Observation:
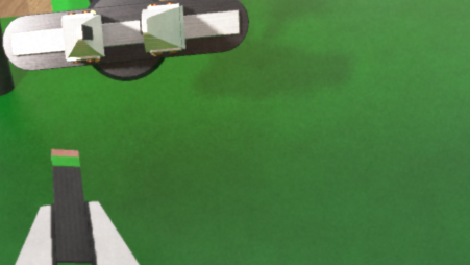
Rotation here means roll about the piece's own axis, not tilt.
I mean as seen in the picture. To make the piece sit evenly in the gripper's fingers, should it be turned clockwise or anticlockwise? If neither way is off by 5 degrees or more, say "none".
anticlockwise
